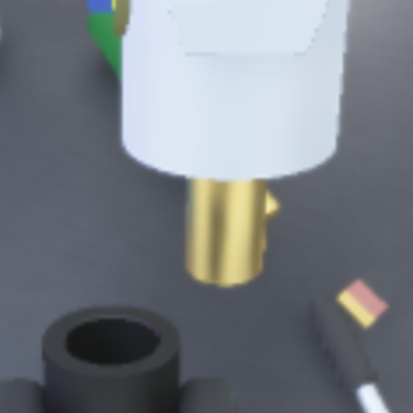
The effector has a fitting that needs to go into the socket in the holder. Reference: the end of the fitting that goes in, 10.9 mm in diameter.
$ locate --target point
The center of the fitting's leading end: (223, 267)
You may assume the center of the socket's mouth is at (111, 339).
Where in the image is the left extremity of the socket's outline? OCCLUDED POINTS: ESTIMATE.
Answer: (64, 338)

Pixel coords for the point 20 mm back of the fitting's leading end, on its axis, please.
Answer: (228, 134)

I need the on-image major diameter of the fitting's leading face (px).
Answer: 73

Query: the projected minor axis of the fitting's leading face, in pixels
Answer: 33

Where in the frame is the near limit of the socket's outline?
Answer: (108, 364)

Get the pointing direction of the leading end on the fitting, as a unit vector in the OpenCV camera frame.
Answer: [0.02, 0.89, 0.46]

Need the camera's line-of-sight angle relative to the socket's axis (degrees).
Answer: 59

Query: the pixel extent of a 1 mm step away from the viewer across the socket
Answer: 4.1

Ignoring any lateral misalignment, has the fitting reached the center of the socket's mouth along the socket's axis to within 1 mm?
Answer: yes

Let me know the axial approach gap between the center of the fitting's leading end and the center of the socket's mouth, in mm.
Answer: 0.2

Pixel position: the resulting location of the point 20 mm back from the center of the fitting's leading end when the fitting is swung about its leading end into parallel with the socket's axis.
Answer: (228, 134)

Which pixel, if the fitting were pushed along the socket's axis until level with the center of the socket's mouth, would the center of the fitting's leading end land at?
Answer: (223, 268)

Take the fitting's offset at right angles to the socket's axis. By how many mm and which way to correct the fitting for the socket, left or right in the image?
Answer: 14.9 mm left

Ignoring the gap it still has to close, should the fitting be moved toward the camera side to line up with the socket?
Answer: Yes

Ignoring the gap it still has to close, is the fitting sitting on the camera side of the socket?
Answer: No

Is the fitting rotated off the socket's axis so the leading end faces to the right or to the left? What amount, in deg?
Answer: 0°

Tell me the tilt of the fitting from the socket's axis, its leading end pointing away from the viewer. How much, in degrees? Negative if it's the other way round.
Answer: 0
